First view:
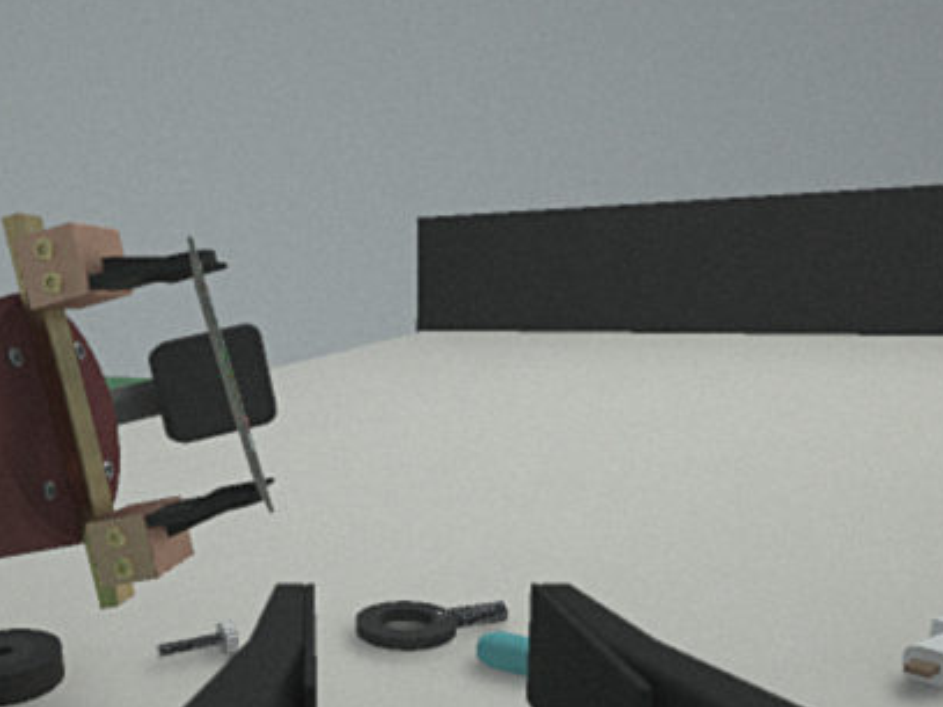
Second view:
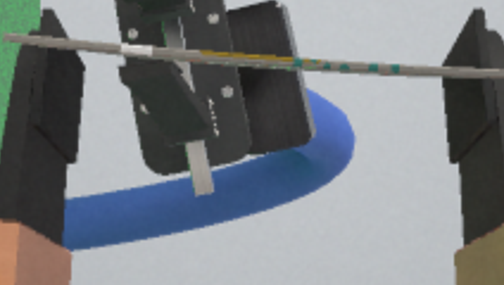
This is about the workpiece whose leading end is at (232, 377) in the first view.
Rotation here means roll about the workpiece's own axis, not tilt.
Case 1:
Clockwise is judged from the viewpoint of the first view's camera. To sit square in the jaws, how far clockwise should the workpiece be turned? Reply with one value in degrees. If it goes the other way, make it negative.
+4

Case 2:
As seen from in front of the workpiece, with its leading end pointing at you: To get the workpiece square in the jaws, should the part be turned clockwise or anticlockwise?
Clockwise

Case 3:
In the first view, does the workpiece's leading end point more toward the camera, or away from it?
Toward

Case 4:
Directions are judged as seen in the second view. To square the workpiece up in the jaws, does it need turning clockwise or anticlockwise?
Anticlockwise
